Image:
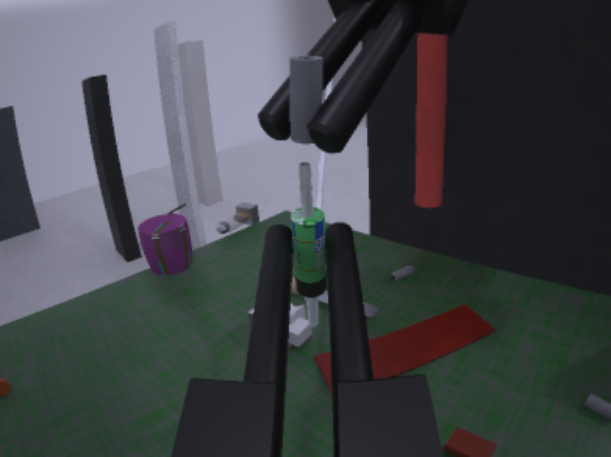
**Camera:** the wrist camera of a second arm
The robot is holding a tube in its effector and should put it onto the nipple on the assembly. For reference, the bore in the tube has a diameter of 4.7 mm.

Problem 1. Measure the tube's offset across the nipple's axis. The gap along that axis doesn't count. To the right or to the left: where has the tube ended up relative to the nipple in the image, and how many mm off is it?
To the right, 0.9 mm
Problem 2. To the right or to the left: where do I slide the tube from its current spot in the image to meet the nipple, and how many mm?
To the left, 0.9 mm
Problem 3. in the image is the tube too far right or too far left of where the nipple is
too far right
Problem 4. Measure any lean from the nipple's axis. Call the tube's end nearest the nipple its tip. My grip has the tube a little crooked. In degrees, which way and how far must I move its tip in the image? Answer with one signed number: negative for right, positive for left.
-3°
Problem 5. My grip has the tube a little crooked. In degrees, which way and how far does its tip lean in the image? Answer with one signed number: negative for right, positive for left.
3°
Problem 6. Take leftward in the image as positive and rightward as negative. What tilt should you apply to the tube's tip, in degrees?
-3°
